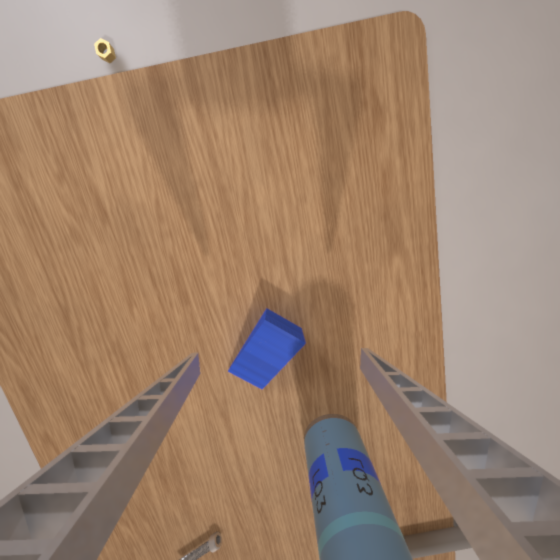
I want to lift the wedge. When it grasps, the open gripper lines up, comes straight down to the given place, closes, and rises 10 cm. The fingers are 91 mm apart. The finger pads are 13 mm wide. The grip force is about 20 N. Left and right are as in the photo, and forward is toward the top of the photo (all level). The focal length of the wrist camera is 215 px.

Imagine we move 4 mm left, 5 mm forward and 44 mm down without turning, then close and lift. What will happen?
It slips out as the fingers close.

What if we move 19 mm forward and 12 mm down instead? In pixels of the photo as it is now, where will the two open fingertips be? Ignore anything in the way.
(204, 323) and (355, 319)

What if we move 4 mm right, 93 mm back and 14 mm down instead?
(220, 473) and (349, 468)

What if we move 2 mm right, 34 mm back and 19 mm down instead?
(216, 392) and (349, 388)

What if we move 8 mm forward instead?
(198, 349) and (361, 345)
